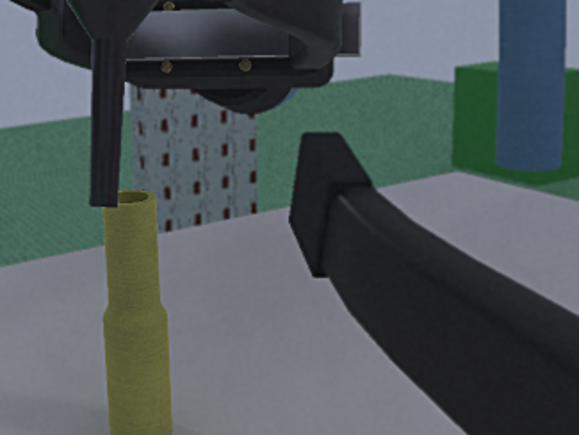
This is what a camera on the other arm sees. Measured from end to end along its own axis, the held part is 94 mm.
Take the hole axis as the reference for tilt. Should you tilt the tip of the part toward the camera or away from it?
away
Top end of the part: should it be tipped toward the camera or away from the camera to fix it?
toward
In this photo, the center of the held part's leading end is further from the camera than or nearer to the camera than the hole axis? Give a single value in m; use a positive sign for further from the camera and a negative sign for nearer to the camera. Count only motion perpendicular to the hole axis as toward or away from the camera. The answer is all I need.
-0.020
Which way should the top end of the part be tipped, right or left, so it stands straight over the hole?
It should be tipped left.
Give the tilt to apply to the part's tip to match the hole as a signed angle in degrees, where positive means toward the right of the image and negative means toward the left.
+5°
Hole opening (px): (128, 197)
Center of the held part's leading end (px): (103, 206)
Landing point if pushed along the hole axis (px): (104, 218)
